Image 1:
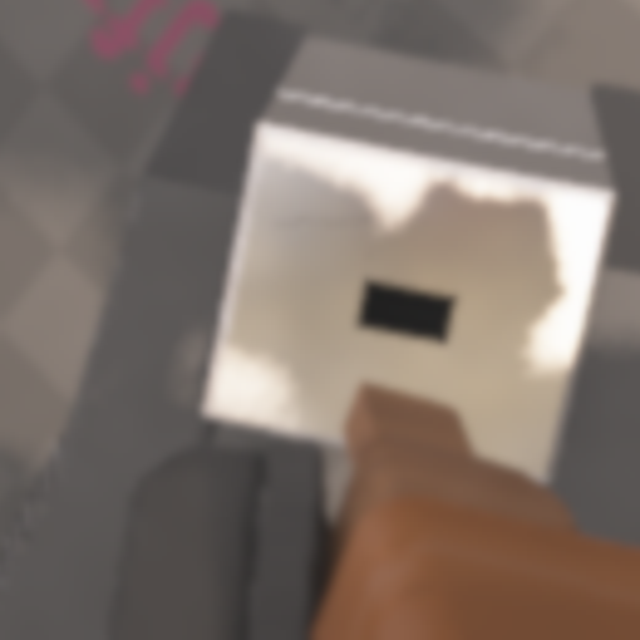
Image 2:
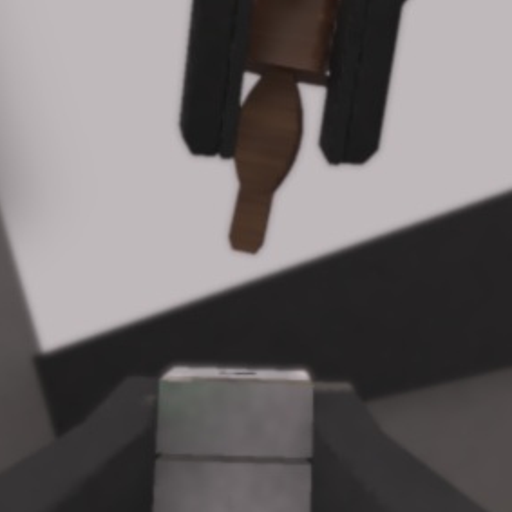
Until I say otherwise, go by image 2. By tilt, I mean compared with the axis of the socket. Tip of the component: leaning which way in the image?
Left
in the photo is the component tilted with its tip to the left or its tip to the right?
left
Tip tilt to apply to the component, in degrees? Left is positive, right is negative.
-10°
